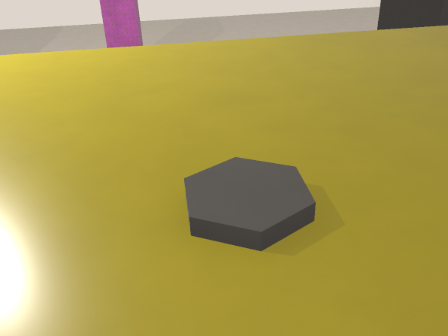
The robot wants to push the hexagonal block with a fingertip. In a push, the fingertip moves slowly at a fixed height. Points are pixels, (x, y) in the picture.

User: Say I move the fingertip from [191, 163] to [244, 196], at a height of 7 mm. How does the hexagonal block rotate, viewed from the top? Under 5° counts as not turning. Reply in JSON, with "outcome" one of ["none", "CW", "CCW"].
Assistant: {"outcome": "none"}
